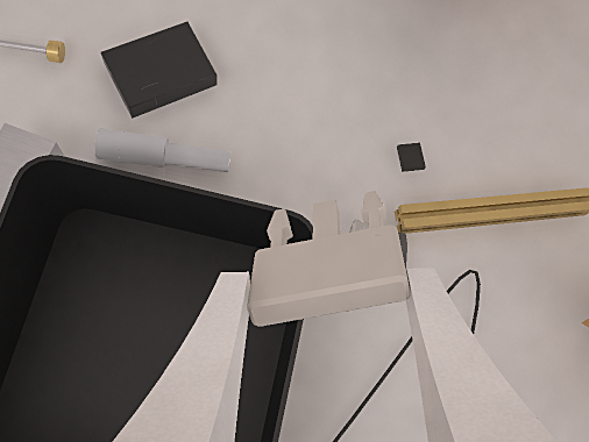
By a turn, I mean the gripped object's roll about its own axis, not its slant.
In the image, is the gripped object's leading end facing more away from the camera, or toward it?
Away
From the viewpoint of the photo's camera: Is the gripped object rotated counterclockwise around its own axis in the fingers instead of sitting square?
Yes
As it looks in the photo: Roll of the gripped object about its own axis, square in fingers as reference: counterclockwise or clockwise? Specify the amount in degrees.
Counterclockwise, 11.4°
